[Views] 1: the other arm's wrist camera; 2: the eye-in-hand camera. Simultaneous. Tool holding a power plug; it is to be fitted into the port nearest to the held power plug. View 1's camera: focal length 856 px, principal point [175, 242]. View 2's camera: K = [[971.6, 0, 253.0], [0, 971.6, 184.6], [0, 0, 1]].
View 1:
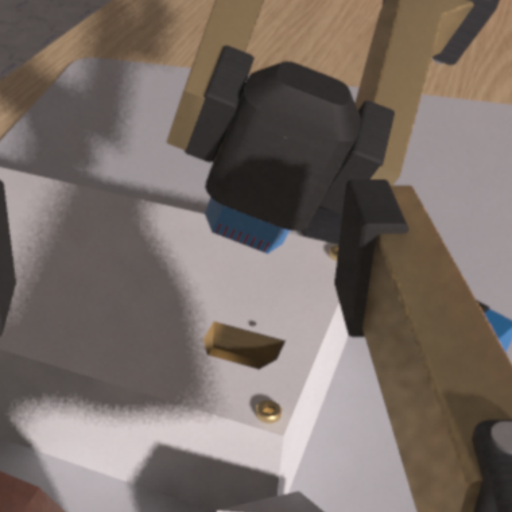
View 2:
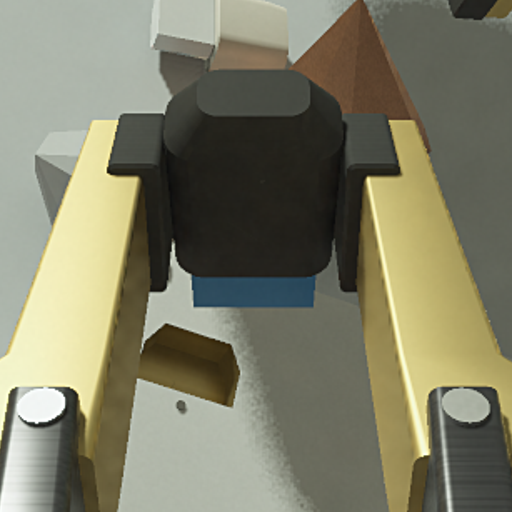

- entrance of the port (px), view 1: [241, 346]
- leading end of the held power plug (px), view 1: [244, 226]
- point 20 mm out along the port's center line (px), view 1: [244, 287]
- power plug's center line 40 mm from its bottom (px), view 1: [306, 97]
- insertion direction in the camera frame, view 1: [0.00, 0.82, 0.58]
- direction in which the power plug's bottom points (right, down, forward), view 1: [-0.27, 0.67, 0.69]
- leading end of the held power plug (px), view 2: [253, 277]
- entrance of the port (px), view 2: [191, 362]
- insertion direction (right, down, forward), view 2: [-0.30, 0.54, 0.79]
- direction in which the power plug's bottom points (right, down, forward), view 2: [0.00, 0.66, 0.75]
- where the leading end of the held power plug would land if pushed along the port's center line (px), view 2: [196, 364]
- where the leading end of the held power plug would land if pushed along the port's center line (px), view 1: [237, 344]

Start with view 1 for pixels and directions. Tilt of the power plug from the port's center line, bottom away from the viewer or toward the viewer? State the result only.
away

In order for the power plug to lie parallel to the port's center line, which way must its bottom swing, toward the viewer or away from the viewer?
toward

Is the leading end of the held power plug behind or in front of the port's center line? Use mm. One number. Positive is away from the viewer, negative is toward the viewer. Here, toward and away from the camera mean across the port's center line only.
0

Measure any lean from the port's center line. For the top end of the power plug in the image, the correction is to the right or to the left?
left

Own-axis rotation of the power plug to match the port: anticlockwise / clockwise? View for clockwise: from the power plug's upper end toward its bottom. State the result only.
clockwise

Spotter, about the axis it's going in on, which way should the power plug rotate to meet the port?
Clockwise
